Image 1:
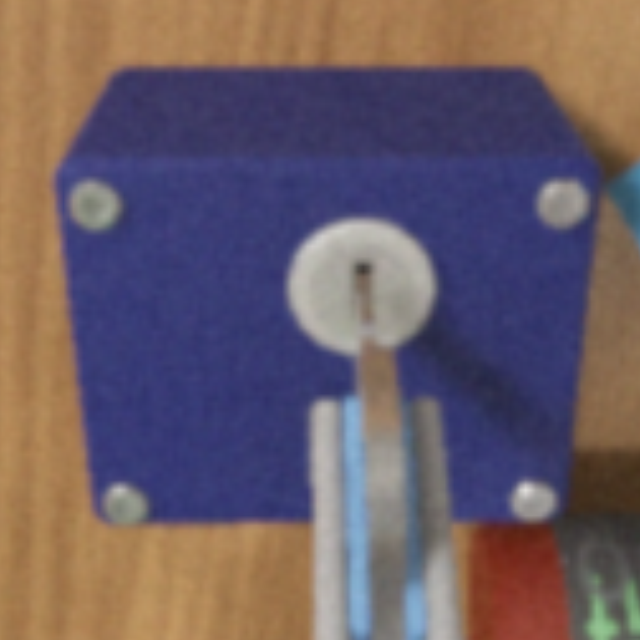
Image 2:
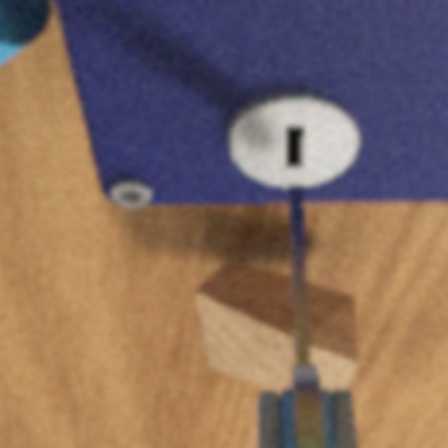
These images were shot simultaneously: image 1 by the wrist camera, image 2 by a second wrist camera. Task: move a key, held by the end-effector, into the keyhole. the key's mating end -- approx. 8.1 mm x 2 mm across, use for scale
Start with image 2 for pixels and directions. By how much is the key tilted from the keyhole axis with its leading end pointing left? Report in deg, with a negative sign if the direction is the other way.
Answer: 0.3

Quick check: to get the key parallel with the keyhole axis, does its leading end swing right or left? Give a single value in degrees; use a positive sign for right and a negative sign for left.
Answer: 0.3

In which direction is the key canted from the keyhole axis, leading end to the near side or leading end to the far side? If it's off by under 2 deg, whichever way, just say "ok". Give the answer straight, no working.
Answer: ok

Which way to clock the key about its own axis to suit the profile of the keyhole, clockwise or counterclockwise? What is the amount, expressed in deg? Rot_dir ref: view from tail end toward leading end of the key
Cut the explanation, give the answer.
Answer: 1.6 deg clockwise

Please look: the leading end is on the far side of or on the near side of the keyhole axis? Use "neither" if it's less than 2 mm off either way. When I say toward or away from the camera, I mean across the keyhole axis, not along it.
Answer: far side

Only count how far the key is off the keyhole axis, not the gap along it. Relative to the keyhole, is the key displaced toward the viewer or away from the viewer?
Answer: Away from the viewer
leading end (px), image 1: (363, 291)
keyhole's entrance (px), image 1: (362, 292)
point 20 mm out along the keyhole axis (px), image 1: (368, 364)
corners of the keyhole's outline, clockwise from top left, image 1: (352, 261), (372, 261), (371, 321), (351, 321)
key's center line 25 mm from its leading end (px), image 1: (371, 389)
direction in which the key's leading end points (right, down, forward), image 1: [-0.02, -0.48, 0.88]
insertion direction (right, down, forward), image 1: [-0.03, -0.48, 0.88]
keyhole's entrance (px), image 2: (294, 147)
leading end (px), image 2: (295, 187)
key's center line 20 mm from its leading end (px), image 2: (300, 300)
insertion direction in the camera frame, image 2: [-0.02, -0.88, 0.48]
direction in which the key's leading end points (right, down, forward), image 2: [-0.03, -0.88, 0.48]
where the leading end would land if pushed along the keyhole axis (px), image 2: (294, 159)
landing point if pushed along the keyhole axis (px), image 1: (362, 273)
